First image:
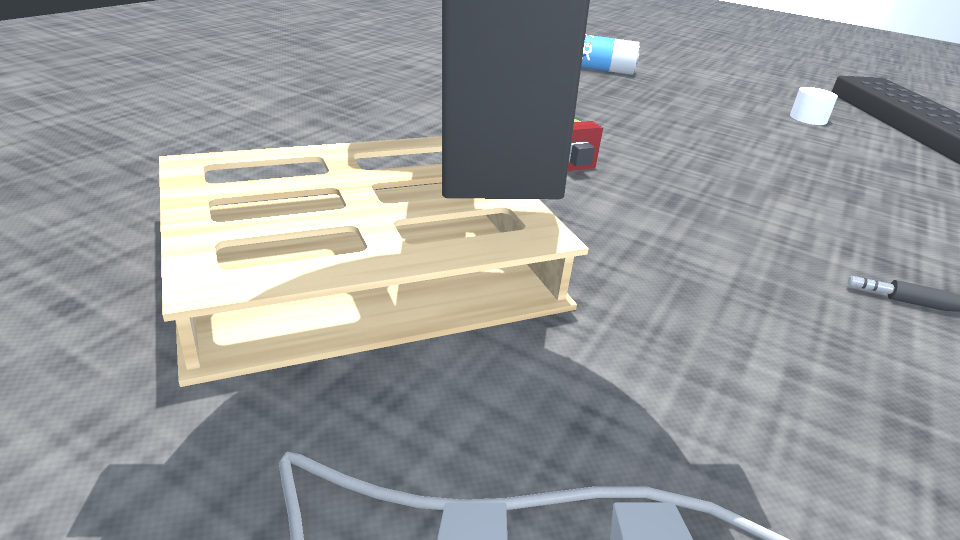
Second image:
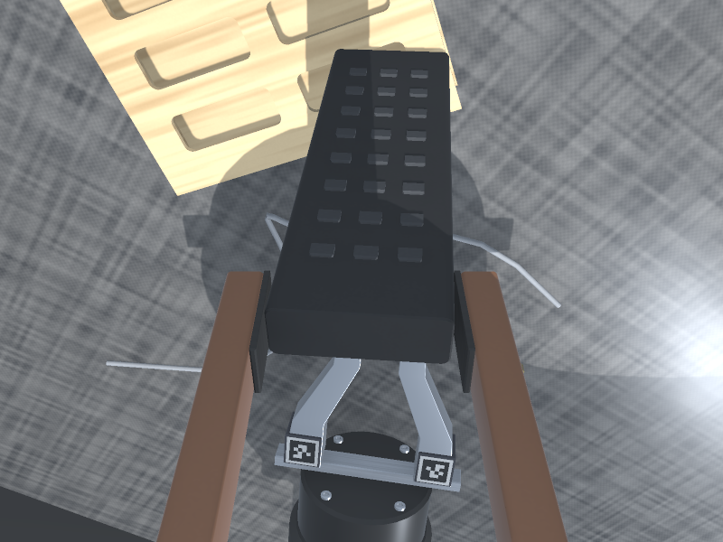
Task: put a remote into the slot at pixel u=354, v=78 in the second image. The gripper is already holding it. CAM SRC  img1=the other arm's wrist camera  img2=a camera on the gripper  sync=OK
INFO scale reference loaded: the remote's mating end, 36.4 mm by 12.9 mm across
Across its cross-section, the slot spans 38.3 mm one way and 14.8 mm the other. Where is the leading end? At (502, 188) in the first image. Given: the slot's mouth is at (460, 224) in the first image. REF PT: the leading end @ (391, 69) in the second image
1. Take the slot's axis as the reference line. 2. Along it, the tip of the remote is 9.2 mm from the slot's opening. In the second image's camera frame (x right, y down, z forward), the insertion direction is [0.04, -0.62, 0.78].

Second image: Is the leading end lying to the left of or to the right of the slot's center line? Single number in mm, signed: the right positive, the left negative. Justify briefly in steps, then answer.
Leading end at (391, 69), slot at (354, 78)
Gap along the axis ≈ 9.2 mm
Pushed straight in, it lands at (391, 58)
Its miss has a component of 35.2 px to the right
Scale that way ≈ 2.98 px/mm
Offset = 35.2 / 2.98 = 11.8 mm
Answer: 11.8
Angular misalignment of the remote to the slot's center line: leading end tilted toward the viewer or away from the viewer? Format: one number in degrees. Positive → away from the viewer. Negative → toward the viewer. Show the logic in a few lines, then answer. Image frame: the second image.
Leading end at (391, 69)
50 mm back along its center line: (381, 150)
If it were straight, that would be at (390, 142)
The difference has a component of 9.2 px away from the viewer
At about 3.37 px/mm, that's 9.2 / 3.37 = 2.7 mm
Its back end leans asin(2.7 / 50) = 3° that way, so its leading end points toward the viewer
Answer: -3
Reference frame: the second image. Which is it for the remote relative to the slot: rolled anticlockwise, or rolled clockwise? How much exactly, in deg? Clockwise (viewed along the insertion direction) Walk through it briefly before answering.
Across its leading end, its midline runs from (335, 67) to (448, 71)
Matched to the slot, that would run from (338, 85) to (446, 52)
So it's rolled about 20° clockwise
Answer: 20 degrees clockwise
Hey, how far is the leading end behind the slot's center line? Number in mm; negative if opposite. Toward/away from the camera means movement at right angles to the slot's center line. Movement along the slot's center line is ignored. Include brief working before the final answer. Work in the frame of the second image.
The second image: leading end at (391, 69), slot at (354, 78)
The first image: leading end at (502, 188), slot at (460, 224)
Let g be the gap along the axis, d the offset away from the second image's camera, and s the offset to the right in the second image
s ≈ 11.8 mm
In the second image it looks -4.1 mm out along the axis: 0.39 g + 0.92 d - 0.06 s = -4.1
In the first image it looks 11.8 mm out along the axis: 0.88 g - 0.48 d + 0.01 s = 11.8
Solving: g = 9.1 mm, d = -7.6 mm
Answer: -7.6
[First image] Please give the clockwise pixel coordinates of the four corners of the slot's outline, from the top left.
(391, 220), (508, 206), (528, 228), (406, 245)
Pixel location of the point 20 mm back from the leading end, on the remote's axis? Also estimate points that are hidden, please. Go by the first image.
(506, 126)
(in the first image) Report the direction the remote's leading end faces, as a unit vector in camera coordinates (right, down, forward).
[-0.04, 0.80, 0.60]
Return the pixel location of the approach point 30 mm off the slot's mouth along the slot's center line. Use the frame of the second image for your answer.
(350, 117)
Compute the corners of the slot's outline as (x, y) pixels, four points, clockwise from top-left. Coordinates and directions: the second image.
(294, 75), (402, 39), (415, 80), (310, 114)
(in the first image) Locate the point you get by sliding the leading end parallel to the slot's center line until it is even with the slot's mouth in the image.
(499, 215)
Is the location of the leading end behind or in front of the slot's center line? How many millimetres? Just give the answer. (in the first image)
8.1 mm behind
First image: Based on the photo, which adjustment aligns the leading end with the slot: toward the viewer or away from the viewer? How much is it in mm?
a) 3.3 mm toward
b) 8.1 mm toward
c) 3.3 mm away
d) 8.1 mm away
b
